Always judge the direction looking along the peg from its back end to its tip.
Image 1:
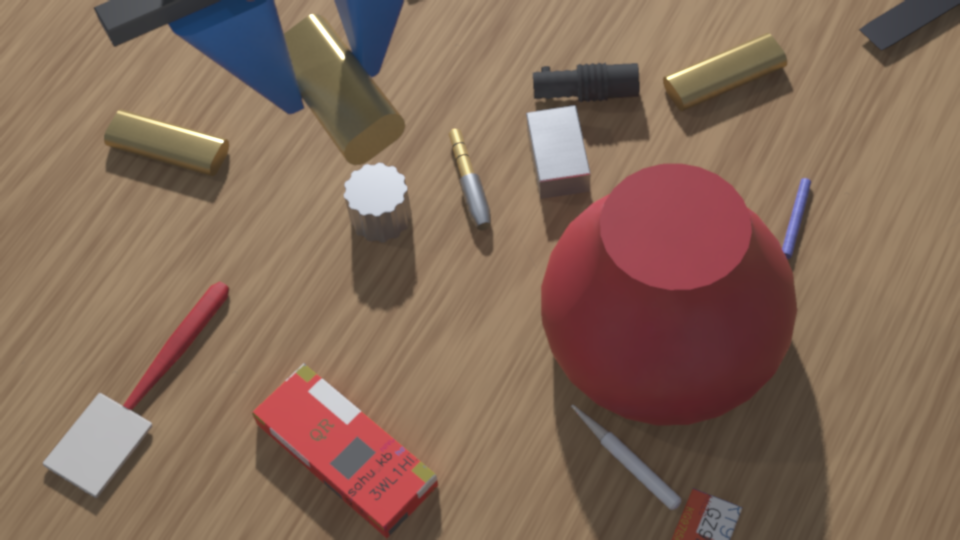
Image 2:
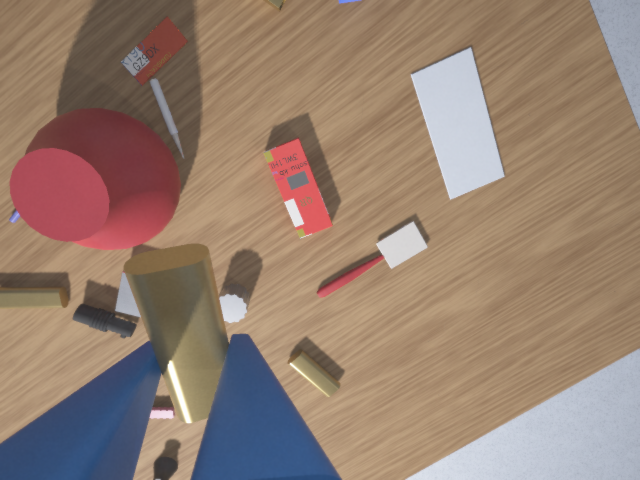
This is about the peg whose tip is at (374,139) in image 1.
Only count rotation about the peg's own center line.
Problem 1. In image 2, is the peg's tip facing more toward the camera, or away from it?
Toward
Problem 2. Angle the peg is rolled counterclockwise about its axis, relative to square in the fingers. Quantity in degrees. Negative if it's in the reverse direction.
-15.6
